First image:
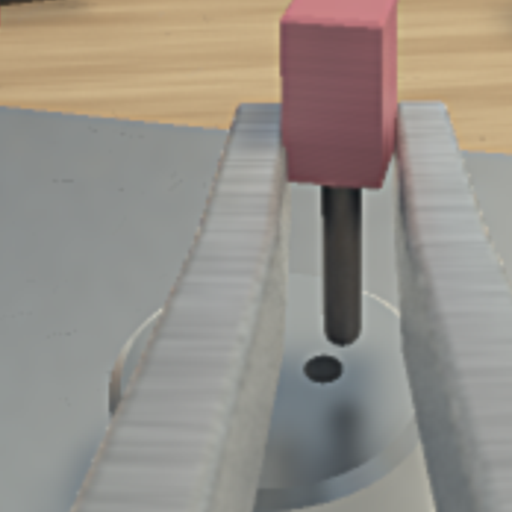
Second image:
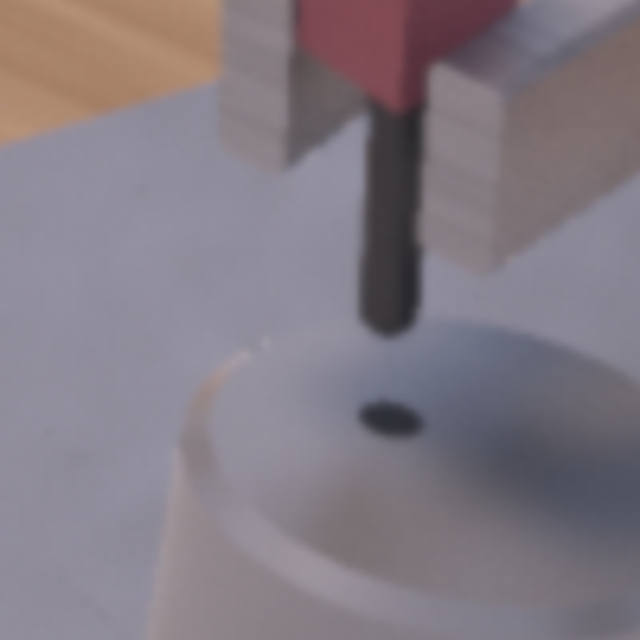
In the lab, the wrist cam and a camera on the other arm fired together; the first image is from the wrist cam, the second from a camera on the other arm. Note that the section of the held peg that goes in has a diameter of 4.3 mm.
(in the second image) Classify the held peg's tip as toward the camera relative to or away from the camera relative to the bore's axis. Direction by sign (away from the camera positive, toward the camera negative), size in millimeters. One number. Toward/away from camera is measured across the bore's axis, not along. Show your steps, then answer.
The second image: tip at (387, 330), bore at (391, 419)
The first image: tip at (342, 342), bore at (323, 369)
Let g be the gap along the axis, d the offset away from the second image's camera, and s the offset to the right in the second image
s ≈ -1.3 mm
In the second image it looks 5.9 mm out along the axis: 0.85 g + 0.53 d = 5.9
In the first image it looks 2.9 mm out along the axis: 0.7 g - 0.63 d - 0.34 s = 2.9
Solving: g = 5.5 mm, d = 2.3 mm
So: 2.3
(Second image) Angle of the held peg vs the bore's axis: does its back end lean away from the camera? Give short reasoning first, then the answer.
If it were straight, the held peg would be seen about 59° from end-on
It's seen about 52° from end-on
Its back end leans 59 - 52 = 7° toward the camera, so its tip points away from the camera
So: No
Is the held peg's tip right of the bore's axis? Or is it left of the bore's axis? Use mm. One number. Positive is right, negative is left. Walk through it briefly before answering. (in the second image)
Tip at (387, 330), bore at (391, 419)
Gap along the axis ≈ 5.5 mm
Pushed straight in, it lands at (374, 398)
Its miss has a component of 19.9 px left
Scale that way ≈ 14.75 px/mm
Offset = 19.9 / 14.75 = 1.3 mm
So: -1.3
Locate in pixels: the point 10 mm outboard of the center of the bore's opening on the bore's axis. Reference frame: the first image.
(320, 306)
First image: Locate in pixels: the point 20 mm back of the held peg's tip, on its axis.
(341, 188)
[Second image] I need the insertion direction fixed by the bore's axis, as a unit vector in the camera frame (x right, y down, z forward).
[-0.11, 0.86, 0.49]
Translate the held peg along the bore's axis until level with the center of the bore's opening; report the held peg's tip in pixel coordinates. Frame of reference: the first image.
(343, 376)
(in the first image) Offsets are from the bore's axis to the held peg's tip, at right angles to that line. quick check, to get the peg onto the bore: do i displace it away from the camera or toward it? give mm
away from the camera, 1.3 mm
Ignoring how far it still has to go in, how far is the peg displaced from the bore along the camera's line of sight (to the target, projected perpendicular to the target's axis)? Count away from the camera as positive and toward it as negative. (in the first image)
-1.3 mm
